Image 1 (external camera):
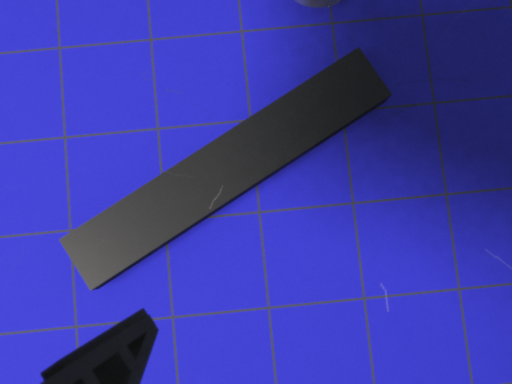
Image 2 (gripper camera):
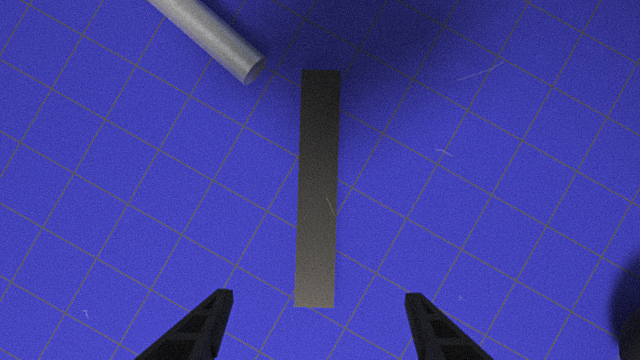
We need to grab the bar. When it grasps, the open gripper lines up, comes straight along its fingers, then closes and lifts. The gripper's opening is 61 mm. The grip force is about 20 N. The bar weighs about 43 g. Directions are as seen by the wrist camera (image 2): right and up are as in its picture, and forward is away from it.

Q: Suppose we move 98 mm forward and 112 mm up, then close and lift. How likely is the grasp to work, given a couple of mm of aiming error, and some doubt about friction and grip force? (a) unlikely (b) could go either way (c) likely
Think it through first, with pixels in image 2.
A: Open fingertips: (268, 60) and (371, 62)
Their height above the table: 29 mm
Way in: clear.
Between the pads: nothing. They close 35 mm to the side of it.
Answer: a

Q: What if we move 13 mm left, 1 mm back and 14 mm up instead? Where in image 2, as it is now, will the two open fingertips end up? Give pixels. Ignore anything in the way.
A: (196, 256) and (368, 260)

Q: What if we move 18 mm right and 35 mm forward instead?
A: (290, 273) and (428, 275)
